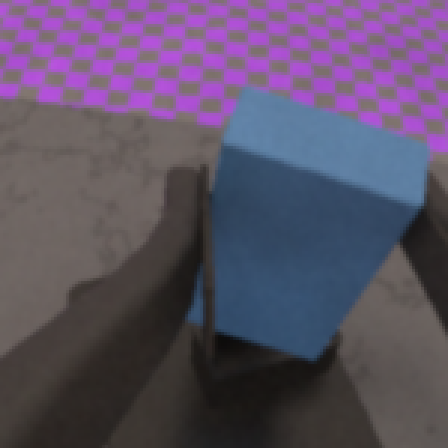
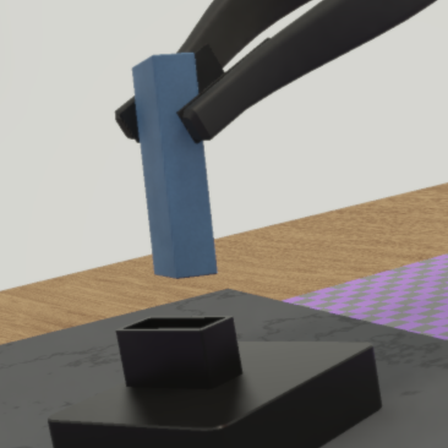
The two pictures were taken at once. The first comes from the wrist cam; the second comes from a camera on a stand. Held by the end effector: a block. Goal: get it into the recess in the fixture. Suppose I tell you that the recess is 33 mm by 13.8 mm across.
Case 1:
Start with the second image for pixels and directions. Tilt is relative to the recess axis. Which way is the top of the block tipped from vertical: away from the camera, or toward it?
away

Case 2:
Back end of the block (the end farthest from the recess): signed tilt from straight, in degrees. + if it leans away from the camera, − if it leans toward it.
6°

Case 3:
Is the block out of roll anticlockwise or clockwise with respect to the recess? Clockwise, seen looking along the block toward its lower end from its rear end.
Clockwise

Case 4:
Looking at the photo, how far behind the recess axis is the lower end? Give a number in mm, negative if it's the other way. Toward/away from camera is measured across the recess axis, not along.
-2.7

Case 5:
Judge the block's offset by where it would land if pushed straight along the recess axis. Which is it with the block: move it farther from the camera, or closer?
Move it farther from the camera, 2.7 mm.

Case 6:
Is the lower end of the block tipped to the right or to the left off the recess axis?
Left

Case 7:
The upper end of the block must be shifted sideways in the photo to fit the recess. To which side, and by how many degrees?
Left, 4°

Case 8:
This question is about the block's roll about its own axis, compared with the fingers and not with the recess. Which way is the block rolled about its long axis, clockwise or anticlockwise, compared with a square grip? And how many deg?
18 degrees clockwise
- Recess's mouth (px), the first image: (269, 332)
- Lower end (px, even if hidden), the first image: (256, 317)
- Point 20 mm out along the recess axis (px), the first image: (281, 292)
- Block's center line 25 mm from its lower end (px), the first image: (278, 268)
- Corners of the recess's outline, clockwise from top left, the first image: (200, 327), (316, 294), (337, 337), (218, 373)
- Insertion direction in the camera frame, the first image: [-0.05, 0.62, 0.78]
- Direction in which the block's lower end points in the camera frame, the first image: [-0.10, 0.54, 0.84]
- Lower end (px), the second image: (185, 274)
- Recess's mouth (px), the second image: (173, 323)
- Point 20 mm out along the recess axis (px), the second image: (162, 262)
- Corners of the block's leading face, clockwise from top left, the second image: (155, 275), (192, 270), (216, 274), (177, 279)
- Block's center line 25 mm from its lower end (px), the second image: (176, 195)
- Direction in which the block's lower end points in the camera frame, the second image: [0.10, 0.99, 0.08]
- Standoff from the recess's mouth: 15.2 mm
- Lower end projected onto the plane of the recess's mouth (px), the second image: (193, 321)
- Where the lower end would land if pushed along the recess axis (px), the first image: (249, 346)

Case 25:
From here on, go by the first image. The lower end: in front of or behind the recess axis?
In front
